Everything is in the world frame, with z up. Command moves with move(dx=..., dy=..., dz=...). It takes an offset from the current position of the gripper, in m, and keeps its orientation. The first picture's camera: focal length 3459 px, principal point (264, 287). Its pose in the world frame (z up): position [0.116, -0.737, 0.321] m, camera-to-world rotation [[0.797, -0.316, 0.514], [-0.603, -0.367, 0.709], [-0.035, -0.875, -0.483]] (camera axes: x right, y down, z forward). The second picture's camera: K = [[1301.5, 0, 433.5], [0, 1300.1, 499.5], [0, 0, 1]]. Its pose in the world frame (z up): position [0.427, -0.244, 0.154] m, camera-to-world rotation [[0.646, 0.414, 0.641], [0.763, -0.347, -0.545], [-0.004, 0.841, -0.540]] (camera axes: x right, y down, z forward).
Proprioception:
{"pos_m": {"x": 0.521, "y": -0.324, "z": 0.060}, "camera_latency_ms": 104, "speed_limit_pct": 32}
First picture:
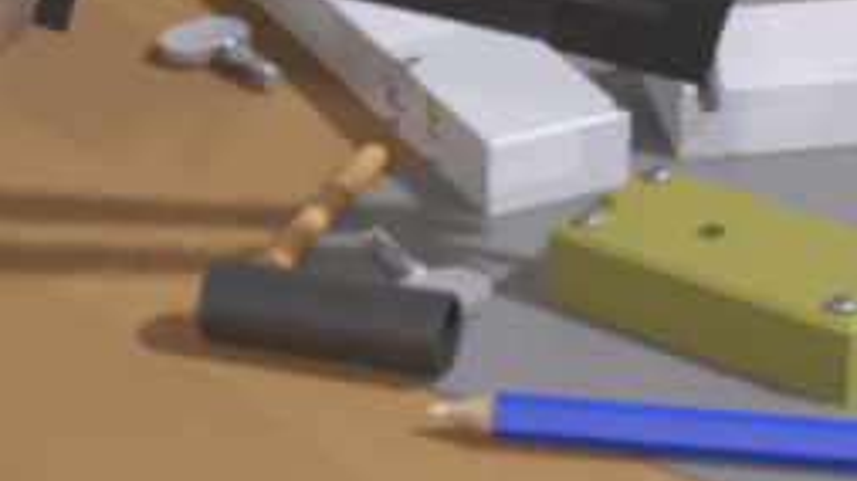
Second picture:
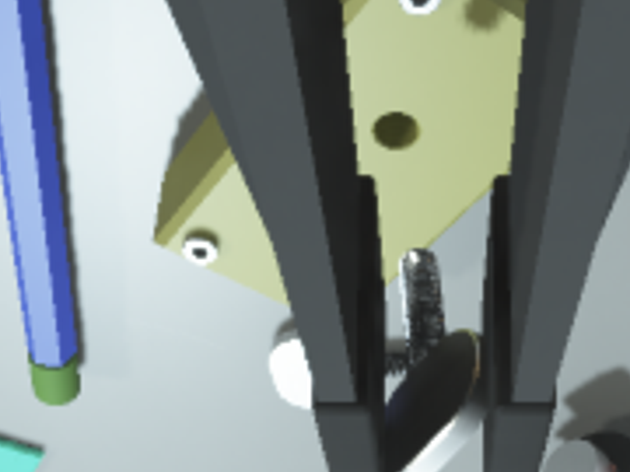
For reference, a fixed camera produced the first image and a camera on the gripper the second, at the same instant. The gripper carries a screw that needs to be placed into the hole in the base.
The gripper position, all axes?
{"x": 0.521, "y": -0.324, "z": 0.060}
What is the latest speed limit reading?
32%
